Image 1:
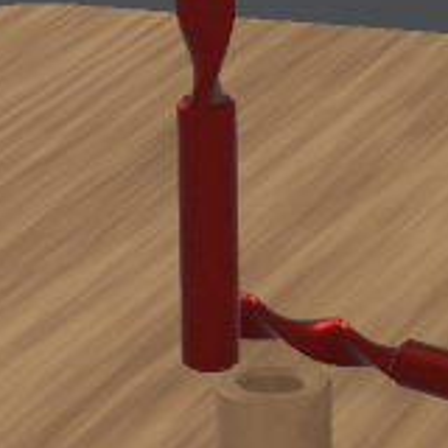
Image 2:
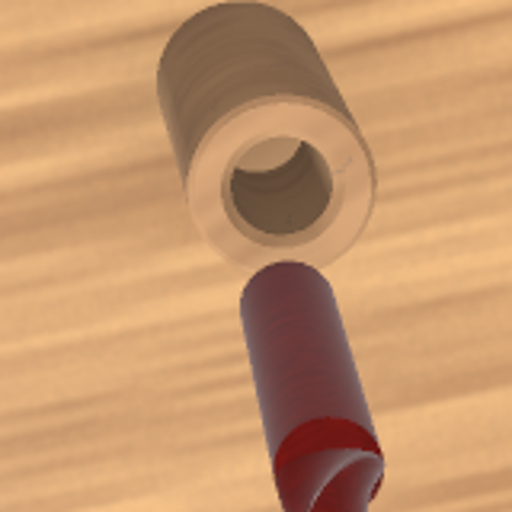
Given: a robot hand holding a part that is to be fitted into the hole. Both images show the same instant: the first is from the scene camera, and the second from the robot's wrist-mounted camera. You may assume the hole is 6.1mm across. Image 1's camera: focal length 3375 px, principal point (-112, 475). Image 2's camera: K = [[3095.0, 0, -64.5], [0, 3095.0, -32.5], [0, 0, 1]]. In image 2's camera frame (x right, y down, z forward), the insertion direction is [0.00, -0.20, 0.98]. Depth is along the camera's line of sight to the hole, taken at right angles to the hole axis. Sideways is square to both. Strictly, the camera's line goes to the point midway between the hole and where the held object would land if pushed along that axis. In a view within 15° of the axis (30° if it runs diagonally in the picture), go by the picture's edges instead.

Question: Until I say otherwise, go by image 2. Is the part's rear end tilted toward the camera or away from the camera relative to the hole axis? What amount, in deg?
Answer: 0 degrees
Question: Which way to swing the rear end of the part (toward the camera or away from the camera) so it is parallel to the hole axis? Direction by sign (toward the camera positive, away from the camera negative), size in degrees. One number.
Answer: 0
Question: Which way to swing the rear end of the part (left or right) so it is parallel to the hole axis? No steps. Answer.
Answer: Right
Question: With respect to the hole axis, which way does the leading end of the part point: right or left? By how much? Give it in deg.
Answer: Right, 2 degrees
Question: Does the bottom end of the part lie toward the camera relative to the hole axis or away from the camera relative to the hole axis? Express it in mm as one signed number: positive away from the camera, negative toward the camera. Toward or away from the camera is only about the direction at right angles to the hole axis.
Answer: 7
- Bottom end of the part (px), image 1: (210, 365)
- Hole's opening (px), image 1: (273, 379)
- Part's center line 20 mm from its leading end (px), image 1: (207, 168)
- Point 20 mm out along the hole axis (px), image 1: (271, 183)
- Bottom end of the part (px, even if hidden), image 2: (286, 303)
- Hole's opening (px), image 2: (282, 188)
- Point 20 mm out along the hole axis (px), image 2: (323, 289)
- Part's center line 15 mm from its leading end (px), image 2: (309, 391)
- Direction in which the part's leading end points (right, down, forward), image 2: [0.03, -0.22, 0.98]
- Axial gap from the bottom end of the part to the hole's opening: 0 mm
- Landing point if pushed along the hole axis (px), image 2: (286, 302)
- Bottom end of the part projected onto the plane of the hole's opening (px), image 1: (210, 367)
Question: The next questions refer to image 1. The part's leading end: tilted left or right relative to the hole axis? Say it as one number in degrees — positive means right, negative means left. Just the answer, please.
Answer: 0
